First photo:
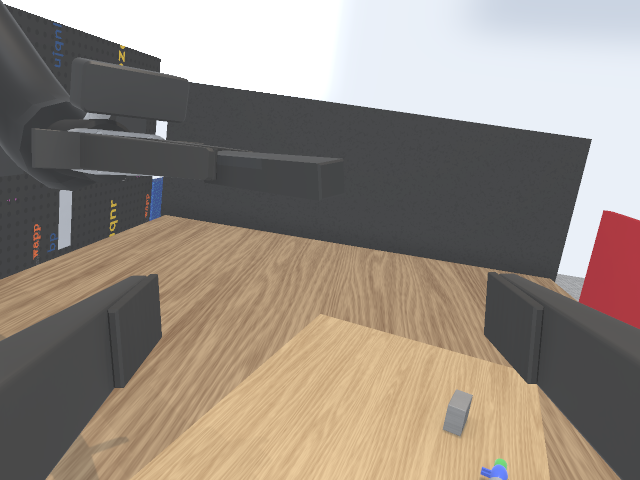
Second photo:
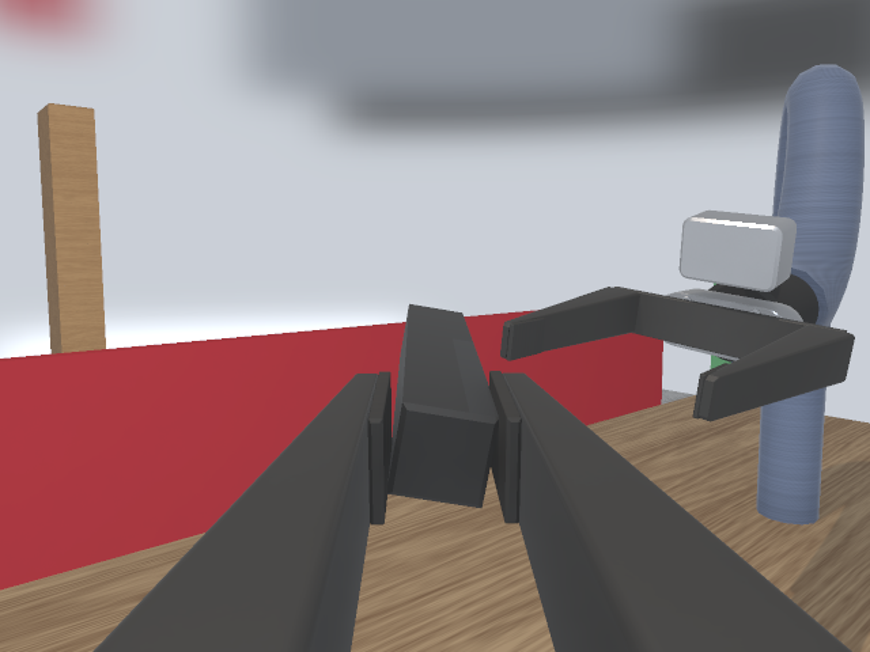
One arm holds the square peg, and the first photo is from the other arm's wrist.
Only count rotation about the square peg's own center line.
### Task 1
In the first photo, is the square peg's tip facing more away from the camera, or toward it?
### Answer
toward

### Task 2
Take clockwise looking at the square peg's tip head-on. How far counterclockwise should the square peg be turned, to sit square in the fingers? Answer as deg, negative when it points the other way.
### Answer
-10

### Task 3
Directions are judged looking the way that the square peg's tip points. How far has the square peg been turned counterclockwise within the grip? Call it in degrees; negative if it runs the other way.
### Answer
-10

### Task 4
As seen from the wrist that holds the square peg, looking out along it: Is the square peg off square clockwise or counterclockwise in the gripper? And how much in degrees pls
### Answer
clockwise, 10°

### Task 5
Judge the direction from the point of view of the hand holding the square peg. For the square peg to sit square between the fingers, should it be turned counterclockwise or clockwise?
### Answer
counterclockwise
